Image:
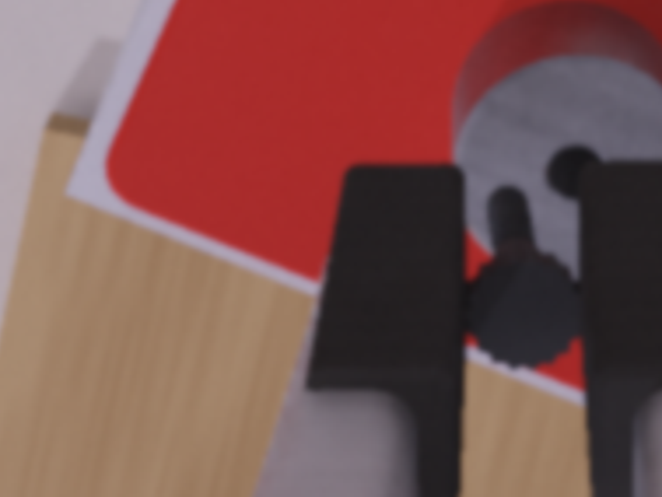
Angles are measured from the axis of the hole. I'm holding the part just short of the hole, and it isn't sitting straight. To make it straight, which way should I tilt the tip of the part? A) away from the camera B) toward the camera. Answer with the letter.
B
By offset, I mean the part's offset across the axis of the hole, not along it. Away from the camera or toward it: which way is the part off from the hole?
toward
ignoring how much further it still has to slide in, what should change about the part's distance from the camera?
make it farther
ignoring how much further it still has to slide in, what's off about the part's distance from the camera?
it's too close
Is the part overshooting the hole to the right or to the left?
left
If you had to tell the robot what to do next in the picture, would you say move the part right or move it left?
I'd say move it right.
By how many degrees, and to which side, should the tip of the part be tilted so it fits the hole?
1.8° to the right
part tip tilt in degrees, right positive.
-1.8
